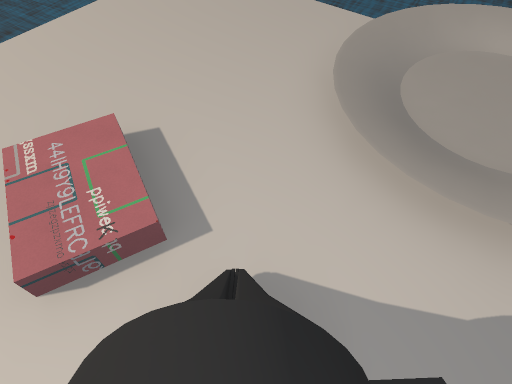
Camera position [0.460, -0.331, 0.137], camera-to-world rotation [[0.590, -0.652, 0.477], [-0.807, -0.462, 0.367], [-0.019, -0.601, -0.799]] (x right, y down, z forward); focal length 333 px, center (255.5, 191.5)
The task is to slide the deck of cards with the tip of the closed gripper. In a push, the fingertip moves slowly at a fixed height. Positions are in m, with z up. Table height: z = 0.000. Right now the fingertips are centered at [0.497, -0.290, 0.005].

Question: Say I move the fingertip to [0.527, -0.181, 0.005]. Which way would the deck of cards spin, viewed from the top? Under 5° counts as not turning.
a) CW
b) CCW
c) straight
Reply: b
